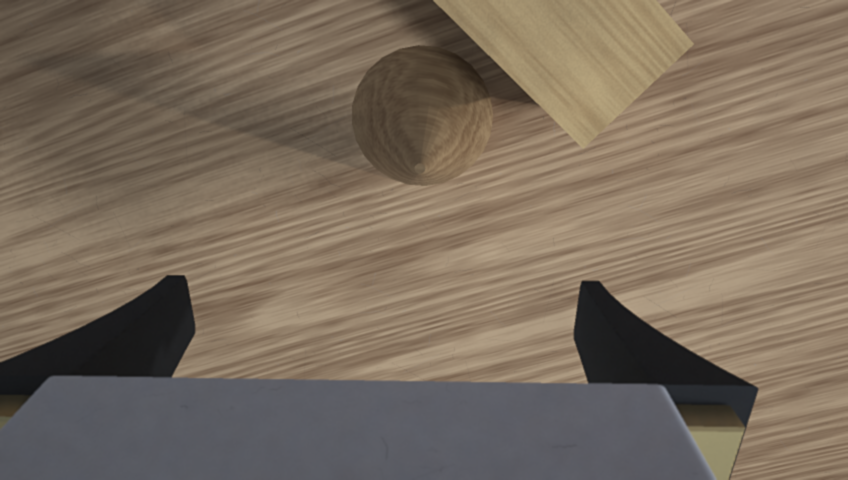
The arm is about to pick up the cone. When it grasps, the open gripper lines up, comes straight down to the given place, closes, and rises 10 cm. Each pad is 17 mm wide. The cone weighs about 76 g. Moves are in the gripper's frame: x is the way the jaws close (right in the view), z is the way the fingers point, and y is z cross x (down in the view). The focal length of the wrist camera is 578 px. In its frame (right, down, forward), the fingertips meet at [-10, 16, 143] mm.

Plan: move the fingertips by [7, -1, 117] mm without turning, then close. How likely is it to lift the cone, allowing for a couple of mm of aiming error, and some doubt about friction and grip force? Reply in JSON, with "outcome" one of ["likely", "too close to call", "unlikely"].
{"outcome": "likely"}

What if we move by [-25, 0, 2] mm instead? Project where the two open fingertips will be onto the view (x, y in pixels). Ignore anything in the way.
[93, 297] and [473, 303]

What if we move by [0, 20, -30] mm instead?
[153, 457] and [597, 464]
